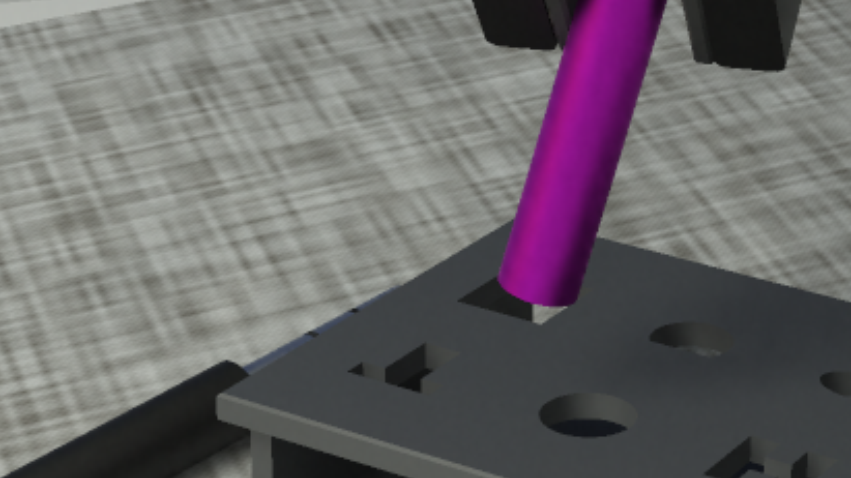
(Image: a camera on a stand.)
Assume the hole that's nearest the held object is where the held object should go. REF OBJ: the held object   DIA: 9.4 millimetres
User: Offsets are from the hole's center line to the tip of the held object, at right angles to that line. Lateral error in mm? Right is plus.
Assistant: -6 mm
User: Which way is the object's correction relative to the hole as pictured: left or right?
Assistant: Right
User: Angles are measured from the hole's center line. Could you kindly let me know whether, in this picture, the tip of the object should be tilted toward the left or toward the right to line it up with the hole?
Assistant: The tip should be tilted toward the right.
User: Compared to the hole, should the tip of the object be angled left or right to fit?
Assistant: Right.
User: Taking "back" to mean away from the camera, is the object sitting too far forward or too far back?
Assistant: too far back
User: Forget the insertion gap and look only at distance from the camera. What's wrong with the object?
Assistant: Too far from the camera.
